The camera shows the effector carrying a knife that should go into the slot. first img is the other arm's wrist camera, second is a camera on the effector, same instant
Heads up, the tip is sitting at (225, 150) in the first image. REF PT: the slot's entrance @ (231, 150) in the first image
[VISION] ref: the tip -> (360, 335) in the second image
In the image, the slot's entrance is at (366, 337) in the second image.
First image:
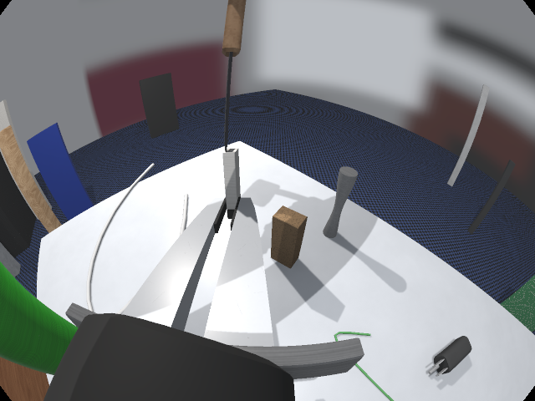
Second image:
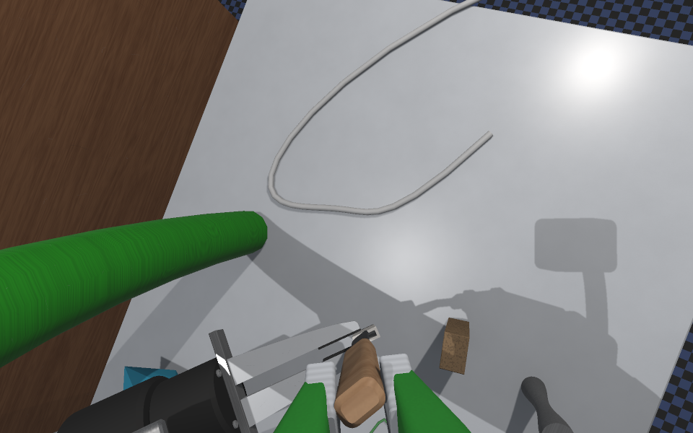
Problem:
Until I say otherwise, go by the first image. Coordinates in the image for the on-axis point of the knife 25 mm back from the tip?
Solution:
(227, 107)
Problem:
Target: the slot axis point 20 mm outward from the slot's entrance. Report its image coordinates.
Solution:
(229, 116)
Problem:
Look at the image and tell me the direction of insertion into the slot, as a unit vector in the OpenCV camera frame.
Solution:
[0.00, 0.92, 0.39]
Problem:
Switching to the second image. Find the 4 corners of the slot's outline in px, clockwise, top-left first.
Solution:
(355, 338), (374, 329), (377, 335), (357, 344)
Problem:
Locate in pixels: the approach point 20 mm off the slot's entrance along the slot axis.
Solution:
(366, 339)
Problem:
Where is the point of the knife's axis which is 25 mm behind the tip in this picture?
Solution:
(360, 341)
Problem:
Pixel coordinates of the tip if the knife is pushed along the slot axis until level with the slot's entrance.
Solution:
(360, 335)
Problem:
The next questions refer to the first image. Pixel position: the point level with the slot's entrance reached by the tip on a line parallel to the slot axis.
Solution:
(225, 151)
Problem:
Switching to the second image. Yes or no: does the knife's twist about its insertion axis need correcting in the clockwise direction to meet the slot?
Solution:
Yes
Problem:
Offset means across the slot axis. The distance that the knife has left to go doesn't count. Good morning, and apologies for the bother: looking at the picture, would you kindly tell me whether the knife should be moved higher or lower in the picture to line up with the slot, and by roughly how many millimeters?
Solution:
Lower, by 1.2 mm
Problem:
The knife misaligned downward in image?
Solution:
No
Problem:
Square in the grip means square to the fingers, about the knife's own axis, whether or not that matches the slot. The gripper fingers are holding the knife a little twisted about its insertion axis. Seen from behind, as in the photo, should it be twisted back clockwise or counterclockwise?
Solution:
Clockwise
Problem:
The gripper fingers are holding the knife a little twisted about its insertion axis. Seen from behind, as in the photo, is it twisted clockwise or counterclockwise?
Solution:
Counterclockwise
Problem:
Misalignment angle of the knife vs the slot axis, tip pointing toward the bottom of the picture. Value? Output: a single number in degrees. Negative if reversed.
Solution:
-4.7
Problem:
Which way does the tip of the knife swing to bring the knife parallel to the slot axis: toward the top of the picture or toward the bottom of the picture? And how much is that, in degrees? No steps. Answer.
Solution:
4.7° down
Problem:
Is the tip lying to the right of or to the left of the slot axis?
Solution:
left
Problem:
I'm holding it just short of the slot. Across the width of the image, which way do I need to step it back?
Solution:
To the right.
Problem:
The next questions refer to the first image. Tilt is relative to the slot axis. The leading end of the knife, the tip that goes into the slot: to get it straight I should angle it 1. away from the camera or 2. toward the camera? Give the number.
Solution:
2
